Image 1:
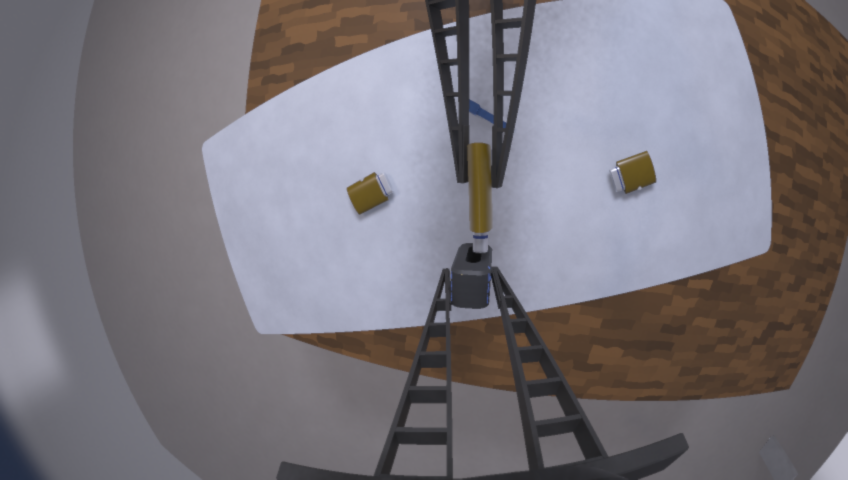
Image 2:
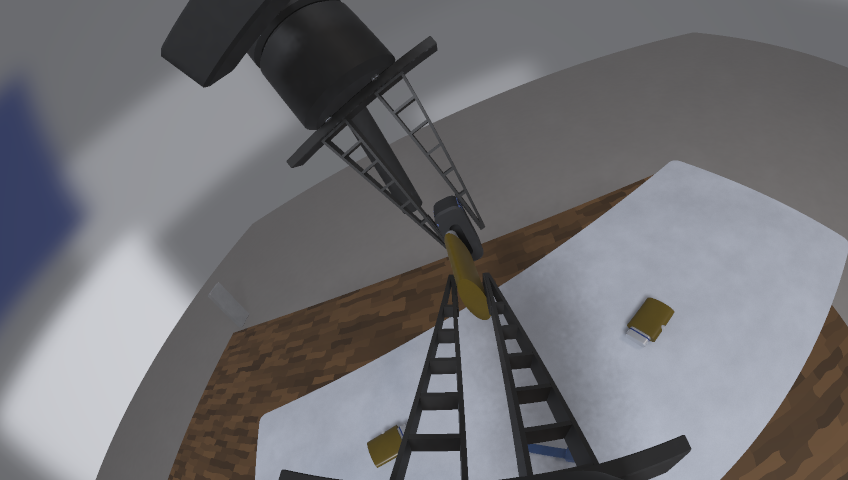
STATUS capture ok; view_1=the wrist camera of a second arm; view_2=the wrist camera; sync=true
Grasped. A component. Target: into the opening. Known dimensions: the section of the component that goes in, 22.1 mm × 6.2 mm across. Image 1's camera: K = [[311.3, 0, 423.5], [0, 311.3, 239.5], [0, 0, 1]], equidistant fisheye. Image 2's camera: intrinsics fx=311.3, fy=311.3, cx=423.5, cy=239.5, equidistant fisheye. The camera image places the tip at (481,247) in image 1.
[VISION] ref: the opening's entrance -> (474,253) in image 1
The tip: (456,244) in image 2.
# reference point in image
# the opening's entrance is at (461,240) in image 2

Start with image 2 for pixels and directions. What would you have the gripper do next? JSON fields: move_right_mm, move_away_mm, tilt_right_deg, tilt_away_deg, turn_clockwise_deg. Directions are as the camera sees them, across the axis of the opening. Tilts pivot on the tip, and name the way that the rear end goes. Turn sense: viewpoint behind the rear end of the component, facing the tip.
{"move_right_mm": 3.0, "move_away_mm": 0.2, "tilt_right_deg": -4, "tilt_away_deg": -5, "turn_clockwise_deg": 1}
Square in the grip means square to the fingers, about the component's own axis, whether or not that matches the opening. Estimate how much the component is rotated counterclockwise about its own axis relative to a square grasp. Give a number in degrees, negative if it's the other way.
25
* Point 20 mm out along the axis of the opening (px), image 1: (475,209)
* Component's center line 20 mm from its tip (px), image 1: (480,201)
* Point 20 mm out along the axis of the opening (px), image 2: (466,260)
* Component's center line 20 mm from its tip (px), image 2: (464,267)
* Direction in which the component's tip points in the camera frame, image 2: [-0.11, -0.55, 0.83]
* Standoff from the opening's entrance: 3.6 mm
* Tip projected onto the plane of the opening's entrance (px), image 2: (456,241)
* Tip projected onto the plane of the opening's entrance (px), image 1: (480,255)
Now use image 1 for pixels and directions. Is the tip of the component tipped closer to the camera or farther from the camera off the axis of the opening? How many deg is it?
6° closer
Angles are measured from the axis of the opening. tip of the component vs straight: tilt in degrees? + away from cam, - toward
-6°
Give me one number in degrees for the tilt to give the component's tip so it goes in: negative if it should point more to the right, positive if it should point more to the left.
+2°
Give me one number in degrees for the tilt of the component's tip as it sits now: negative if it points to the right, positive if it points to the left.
-2°
